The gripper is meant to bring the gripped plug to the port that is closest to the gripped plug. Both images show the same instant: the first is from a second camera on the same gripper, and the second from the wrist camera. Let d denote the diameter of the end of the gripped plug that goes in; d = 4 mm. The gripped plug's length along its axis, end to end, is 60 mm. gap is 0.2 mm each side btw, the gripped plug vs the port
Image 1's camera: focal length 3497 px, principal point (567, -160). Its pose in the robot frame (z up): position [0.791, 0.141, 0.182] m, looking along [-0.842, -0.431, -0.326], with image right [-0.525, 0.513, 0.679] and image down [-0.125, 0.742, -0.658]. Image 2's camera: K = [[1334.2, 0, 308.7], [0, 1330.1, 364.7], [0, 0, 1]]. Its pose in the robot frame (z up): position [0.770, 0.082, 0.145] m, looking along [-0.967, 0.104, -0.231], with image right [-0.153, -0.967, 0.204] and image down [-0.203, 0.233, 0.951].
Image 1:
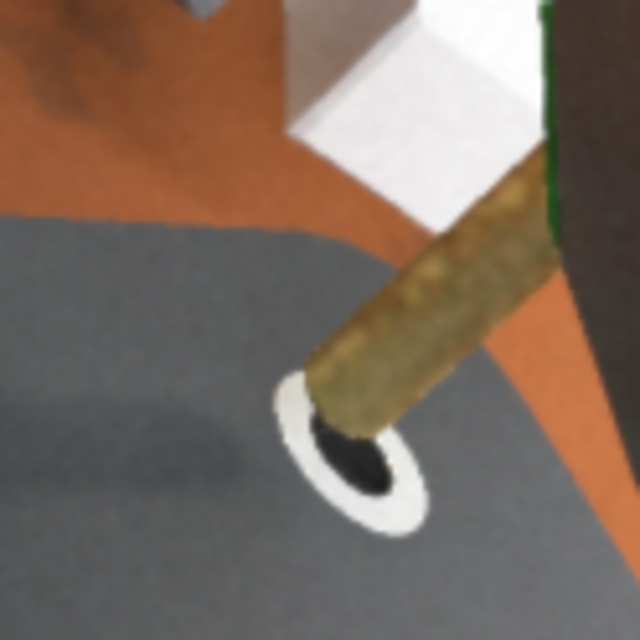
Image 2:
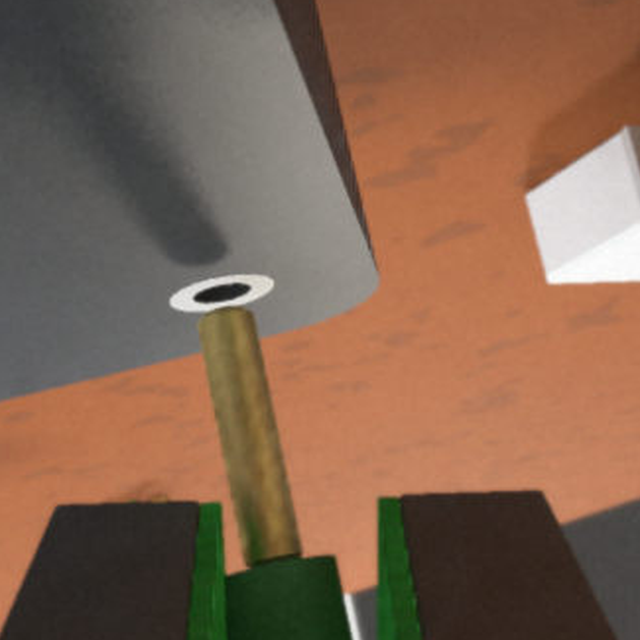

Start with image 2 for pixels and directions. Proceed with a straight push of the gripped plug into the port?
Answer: No. Move the gripped plug 3.6 mm away from the camera. Then slide it straight in.
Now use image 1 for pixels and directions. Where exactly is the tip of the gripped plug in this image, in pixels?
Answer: (333, 404)
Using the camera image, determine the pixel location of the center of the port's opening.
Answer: (351, 452)
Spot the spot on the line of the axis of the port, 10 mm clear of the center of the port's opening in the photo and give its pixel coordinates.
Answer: (525, 293)
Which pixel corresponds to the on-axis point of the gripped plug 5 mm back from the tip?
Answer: (422, 323)
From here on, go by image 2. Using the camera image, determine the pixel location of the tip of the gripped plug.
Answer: (224, 311)
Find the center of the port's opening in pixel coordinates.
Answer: (222, 292)
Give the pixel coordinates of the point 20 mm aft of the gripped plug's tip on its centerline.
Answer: (281, 598)
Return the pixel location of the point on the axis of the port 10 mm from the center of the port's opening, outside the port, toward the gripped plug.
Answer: (248, 425)
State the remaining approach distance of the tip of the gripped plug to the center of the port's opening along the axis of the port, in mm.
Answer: 2.5 mm
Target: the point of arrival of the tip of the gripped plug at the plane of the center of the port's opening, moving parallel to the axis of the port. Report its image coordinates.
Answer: (217, 278)
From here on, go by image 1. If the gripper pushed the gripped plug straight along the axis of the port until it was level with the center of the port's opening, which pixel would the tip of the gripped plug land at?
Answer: (290, 444)
